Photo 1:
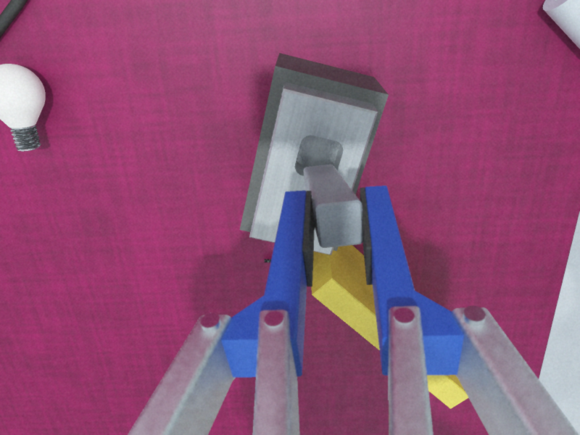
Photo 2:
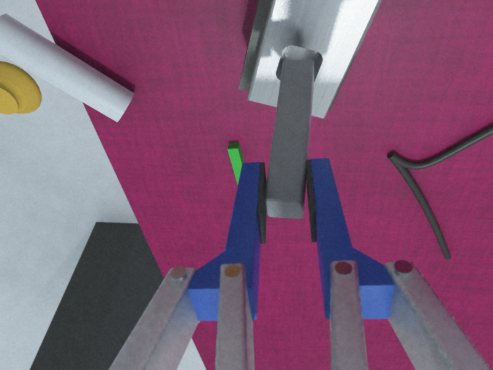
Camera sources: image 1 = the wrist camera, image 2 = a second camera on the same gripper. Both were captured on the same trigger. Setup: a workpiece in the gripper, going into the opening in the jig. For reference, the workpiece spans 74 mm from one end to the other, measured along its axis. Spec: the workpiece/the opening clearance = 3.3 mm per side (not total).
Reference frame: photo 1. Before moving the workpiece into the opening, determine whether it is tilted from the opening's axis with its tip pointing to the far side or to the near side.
Far side
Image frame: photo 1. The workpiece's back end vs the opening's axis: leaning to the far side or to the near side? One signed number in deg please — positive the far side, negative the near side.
-10.9
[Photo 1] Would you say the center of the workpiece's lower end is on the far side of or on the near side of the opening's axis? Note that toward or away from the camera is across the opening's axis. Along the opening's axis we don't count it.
Far side
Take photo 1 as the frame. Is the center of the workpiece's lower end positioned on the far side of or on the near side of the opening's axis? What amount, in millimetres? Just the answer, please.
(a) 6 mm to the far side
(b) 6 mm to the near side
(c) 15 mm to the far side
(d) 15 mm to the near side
a
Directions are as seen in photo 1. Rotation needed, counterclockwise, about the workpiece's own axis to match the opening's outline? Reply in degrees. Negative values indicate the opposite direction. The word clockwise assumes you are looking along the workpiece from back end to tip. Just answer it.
-19.5
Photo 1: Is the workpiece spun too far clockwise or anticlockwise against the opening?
anticlockwise
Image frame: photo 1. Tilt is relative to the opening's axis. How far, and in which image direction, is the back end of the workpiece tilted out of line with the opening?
3.9° to the right
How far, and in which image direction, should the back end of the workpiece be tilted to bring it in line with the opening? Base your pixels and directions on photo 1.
3.9° to the left
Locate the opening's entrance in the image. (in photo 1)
(318, 158)
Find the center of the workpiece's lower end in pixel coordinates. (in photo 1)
(319, 180)
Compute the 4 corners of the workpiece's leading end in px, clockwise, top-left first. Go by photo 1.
(304, 168), (332, 165), (334, 192), (307, 195)
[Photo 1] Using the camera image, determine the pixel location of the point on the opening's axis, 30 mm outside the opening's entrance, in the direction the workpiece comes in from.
(321, 182)
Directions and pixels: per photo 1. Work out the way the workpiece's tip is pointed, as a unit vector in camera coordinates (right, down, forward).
[-0.02, -0.26, 0.97]
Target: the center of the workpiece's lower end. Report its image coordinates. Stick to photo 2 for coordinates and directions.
(298, 70)
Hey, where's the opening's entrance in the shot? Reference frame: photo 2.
(298, 66)
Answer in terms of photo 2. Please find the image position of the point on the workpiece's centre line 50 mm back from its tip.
(289, 158)
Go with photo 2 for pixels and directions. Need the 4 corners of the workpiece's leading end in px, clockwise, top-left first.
(284, 60), (312, 59), (312, 80), (286, 81)
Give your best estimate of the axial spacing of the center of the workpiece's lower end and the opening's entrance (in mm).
13 mm
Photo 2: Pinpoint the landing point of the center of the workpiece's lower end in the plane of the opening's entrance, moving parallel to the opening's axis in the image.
(299, 56)
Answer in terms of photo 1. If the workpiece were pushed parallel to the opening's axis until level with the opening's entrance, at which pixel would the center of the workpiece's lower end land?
(318, 170)
